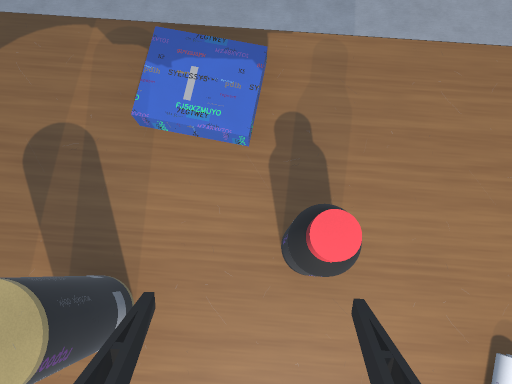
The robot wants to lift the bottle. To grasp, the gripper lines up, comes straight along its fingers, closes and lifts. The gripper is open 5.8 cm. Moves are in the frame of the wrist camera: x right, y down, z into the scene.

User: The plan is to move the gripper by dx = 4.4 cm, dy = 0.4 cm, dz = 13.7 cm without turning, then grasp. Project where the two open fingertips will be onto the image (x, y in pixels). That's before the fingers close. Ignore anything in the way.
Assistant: (278, 248) and (369, 251)

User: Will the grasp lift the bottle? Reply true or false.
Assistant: true

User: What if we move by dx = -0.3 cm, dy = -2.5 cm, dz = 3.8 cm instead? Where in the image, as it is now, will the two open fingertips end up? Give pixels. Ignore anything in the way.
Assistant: (172, 208) and (321, 213)

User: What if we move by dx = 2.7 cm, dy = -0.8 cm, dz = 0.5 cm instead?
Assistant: (248, 268) and (438, 274)

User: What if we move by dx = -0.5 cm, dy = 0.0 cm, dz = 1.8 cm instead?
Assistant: (155, 285) and (325, 290)

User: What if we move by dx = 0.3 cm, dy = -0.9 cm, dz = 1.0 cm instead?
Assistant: (173, 262) and (354, 267)
